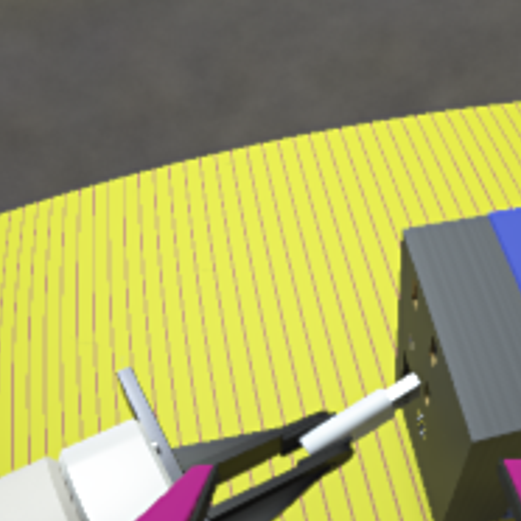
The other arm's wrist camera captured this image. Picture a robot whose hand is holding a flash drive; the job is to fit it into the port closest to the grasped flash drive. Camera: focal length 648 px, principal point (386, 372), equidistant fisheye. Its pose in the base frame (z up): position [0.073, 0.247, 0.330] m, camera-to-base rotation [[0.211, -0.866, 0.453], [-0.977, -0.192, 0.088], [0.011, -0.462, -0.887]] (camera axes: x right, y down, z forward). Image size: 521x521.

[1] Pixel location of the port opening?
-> (426, 393)

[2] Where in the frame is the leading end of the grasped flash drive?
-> (416, 384)

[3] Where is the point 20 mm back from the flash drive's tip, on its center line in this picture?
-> (369, 414)

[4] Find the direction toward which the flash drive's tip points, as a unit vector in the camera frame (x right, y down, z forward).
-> [0.84, -0.52, 0.18]

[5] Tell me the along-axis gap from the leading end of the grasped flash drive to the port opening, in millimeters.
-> 4

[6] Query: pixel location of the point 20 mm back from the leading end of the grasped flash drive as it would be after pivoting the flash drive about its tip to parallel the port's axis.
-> (361, 396)

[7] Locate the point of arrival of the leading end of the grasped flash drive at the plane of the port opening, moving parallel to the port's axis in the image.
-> (426, 382)

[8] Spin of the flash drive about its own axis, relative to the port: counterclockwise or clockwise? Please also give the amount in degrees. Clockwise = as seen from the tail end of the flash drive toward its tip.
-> Hard to tell from this view: somewhere between 36° clockwise and 3° counterclockwise. I'd look again from closer, or from another side.

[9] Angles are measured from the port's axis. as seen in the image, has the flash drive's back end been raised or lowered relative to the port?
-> it's been lowered.

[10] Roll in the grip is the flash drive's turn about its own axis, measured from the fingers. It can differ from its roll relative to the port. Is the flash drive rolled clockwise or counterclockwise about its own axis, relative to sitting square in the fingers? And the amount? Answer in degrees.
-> Hard to tell from this view: somewhere between 34° clockwise and 5° counterclockwise. I'd look again from closer, or from another side.

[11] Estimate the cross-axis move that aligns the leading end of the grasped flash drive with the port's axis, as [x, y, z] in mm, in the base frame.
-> [-1.5, -0.7, -5.6]

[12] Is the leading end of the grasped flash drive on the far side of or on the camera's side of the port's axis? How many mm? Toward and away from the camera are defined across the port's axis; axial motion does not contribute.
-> Hard to tell from this view: somewhere between 10 mm to the camera's side and 14 mm to the far side. I'd look again from closer, or from another side.

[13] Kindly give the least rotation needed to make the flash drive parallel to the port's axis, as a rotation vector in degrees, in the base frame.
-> [5, 2, -19]

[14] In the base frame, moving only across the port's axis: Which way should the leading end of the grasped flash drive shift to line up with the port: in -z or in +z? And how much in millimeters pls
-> Can't tell exactly from this view: somewhere between 8 mm -z and 2 mm +z. I'd look again from closer, or from another side.

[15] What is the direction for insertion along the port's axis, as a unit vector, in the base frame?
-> [0.44, -0.90, 0.00]

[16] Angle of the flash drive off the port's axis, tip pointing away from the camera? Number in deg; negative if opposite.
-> 3
